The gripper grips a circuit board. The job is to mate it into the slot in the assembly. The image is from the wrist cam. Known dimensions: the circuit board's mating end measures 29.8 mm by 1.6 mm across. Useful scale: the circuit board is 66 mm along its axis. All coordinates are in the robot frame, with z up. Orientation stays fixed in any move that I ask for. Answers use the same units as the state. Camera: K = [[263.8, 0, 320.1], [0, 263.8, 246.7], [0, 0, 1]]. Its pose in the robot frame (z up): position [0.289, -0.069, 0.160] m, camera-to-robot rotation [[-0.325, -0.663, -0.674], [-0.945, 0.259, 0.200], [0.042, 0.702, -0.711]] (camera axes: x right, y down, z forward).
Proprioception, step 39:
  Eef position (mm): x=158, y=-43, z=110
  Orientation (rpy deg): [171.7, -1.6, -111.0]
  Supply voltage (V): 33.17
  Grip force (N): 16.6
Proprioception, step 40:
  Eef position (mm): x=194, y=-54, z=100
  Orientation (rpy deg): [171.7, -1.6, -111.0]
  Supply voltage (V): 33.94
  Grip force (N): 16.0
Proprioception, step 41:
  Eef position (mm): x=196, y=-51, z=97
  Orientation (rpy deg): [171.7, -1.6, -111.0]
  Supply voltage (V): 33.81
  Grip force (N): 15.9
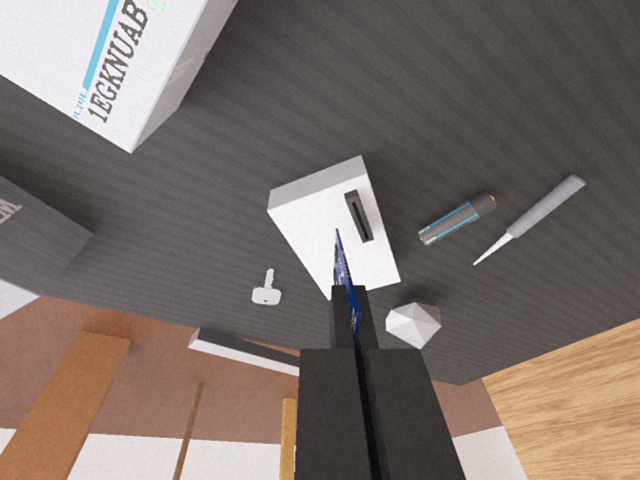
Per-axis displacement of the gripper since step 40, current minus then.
x=2, y=3, z=-3
